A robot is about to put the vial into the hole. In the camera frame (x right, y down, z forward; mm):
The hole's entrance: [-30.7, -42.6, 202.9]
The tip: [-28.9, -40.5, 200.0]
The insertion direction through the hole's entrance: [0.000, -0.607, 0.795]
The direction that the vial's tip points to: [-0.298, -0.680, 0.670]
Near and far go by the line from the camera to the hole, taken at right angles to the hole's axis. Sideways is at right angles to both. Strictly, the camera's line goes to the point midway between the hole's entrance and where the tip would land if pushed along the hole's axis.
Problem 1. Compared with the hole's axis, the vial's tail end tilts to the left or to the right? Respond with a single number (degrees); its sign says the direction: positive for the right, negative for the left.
19
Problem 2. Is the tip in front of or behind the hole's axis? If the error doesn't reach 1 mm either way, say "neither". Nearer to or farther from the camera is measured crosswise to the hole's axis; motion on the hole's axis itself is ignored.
neither
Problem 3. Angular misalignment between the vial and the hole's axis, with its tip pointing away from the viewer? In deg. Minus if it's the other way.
-2
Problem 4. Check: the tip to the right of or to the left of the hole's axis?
Right
